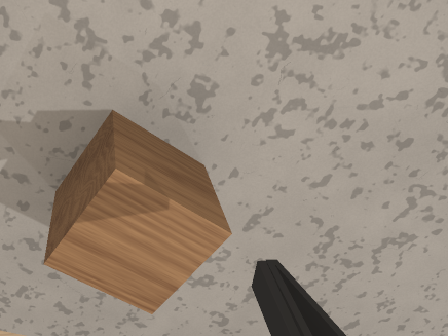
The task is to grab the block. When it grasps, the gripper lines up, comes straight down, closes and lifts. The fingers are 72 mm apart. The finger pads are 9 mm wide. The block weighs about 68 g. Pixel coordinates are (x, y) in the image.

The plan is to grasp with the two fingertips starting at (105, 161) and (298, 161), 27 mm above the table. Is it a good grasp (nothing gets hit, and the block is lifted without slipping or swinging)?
No
